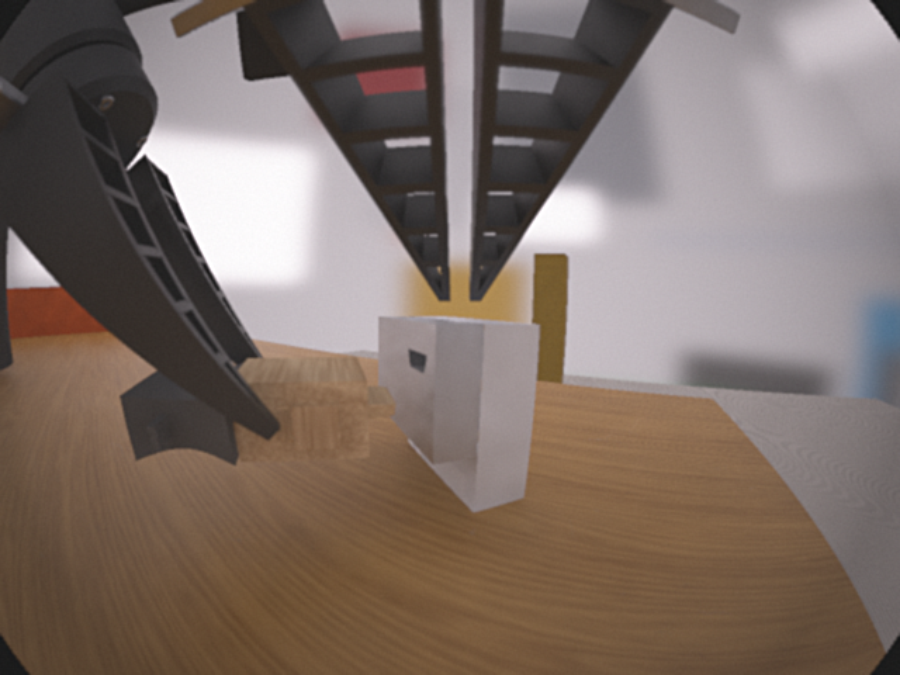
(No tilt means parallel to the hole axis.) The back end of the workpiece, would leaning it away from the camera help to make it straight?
No
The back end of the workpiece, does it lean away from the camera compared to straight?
Yes
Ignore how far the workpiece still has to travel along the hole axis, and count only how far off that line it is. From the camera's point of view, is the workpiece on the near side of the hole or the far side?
The far side.
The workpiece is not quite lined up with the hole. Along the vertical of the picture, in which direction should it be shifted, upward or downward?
Upward
